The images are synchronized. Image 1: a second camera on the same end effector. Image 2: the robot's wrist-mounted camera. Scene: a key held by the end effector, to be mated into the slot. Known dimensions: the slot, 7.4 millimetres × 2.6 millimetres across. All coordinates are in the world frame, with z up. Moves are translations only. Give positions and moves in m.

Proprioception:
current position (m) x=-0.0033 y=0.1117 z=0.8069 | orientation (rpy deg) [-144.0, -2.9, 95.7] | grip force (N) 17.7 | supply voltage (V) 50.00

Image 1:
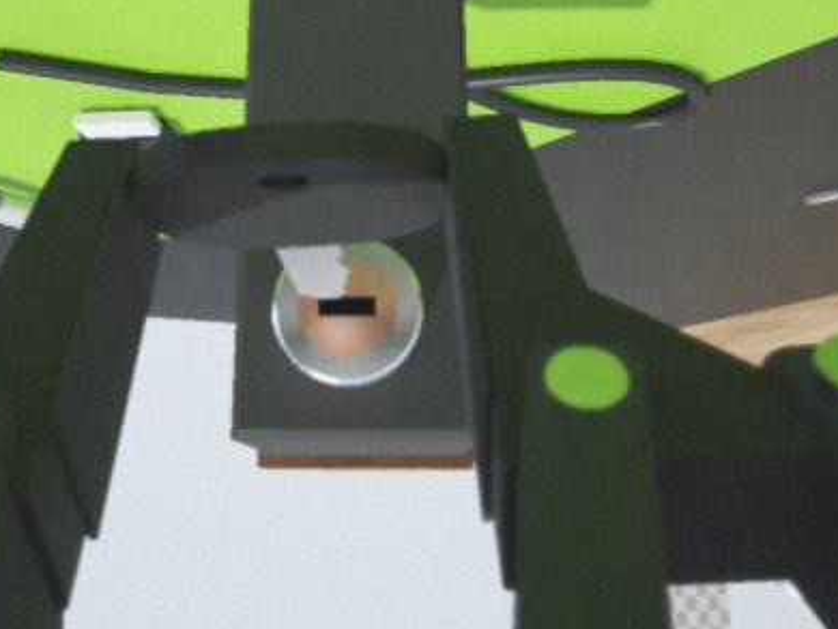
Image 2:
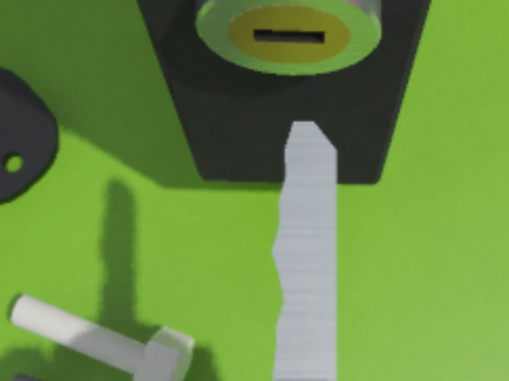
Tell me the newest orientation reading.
[-144.0, -2.9, 95.7]
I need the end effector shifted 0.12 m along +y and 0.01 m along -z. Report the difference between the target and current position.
x=0.0000 y=0.1200 z=-0.0100
